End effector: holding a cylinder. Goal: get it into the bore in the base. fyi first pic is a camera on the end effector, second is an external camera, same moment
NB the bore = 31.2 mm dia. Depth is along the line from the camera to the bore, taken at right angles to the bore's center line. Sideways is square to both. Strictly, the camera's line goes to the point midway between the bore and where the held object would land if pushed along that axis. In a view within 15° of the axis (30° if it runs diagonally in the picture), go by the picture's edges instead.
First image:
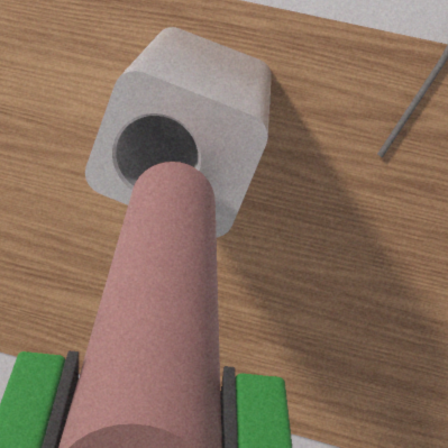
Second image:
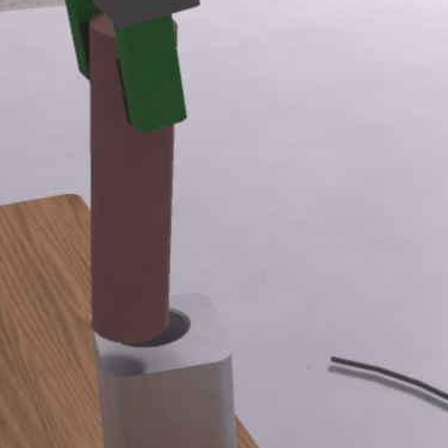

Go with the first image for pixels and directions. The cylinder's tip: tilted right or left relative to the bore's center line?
left
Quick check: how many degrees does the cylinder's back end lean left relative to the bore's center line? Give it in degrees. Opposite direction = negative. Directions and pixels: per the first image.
-5
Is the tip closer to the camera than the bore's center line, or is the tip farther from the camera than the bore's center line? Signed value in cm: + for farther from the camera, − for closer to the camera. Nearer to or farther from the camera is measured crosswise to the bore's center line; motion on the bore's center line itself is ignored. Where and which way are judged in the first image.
+0.88
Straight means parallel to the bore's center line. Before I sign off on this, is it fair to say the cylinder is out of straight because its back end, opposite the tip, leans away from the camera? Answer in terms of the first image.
No
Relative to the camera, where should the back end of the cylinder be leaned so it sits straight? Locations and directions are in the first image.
Away from the camera
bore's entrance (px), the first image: (156, 156)
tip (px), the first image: (172, 202)
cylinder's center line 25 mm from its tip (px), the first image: (169, 232)
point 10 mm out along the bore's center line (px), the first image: (151, 166)
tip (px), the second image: (130, 321)
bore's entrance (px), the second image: (150, 326)
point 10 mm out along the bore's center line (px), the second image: (148, 306)
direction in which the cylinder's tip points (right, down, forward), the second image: [-0.17, 0.85, 0.50]
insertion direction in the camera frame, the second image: [-0.07, 0.89, 0.46]
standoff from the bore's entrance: 1.08 cm
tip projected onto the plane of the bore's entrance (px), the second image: (132, 344)
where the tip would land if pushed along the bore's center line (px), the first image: (177, 189)
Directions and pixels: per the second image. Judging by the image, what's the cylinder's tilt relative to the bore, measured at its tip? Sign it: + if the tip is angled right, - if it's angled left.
-5°
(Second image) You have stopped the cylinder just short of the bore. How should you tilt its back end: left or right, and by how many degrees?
Left, 5°
